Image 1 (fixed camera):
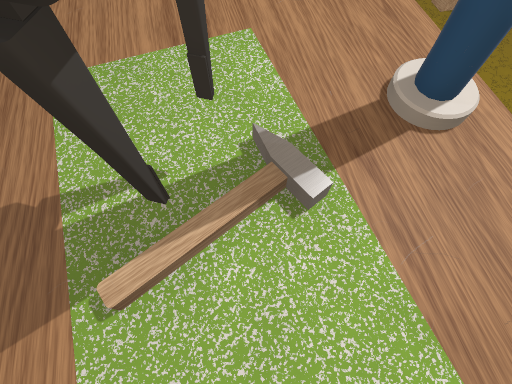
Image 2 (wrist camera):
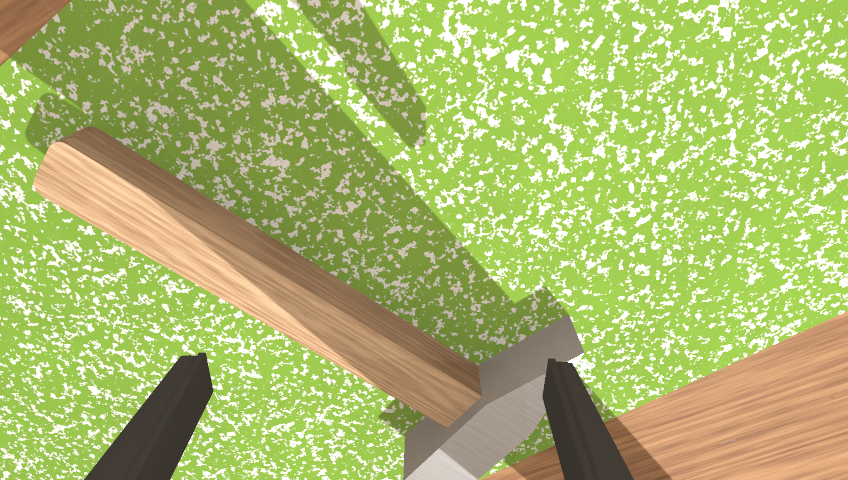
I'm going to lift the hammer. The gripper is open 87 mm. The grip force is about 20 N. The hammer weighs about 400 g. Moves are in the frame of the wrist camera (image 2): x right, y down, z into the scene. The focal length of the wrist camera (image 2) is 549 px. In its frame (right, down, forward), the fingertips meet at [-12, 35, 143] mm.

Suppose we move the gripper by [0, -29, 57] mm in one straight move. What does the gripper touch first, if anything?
The hammer
